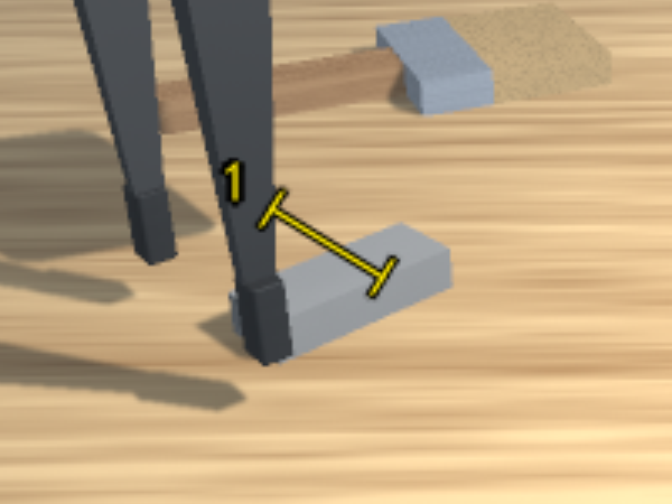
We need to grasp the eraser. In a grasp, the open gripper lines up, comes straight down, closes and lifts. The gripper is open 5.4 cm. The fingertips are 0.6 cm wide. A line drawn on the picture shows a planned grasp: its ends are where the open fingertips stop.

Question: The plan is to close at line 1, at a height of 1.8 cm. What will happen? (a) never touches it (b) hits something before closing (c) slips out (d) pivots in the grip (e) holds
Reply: a
